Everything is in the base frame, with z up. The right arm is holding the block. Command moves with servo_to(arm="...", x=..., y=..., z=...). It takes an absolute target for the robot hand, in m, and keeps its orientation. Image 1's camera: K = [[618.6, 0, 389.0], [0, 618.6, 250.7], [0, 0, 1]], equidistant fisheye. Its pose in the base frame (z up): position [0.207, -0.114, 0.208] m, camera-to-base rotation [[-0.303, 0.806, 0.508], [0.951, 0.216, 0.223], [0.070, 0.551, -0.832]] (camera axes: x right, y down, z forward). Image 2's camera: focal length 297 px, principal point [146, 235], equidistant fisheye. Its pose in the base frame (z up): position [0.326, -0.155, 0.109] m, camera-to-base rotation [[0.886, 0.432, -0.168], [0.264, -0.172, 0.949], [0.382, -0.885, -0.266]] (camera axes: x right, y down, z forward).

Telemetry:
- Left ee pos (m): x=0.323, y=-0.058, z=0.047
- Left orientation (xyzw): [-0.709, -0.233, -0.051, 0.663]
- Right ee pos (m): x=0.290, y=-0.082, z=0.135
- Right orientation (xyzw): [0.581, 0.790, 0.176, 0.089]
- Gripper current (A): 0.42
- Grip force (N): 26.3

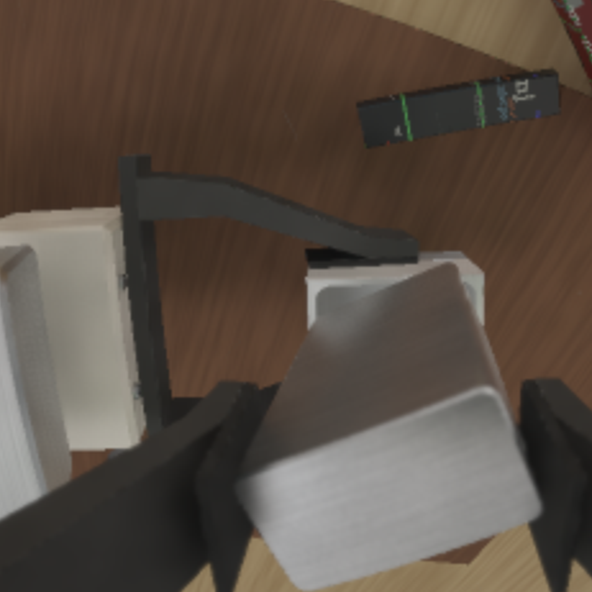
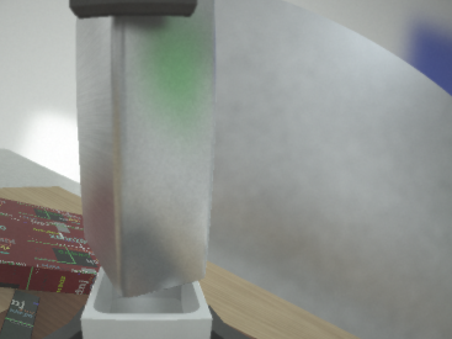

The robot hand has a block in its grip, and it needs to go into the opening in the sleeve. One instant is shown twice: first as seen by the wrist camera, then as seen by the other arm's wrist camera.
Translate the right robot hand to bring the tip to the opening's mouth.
servo_to(arm="right", x=0.295, y=-0.080, z=0.129)

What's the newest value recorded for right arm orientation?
[0.581, 0.790, 0.176, 0.089]

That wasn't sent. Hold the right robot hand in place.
servo_to(arm="right", x=0.290, y=-0.082, z=0.135)
